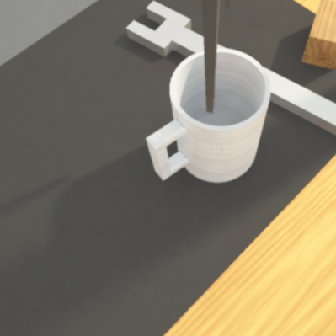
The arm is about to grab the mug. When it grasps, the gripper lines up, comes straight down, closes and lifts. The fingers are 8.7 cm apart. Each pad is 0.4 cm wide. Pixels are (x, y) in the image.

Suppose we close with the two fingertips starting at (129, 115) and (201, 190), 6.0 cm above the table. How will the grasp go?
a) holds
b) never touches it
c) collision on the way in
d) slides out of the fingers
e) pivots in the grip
a
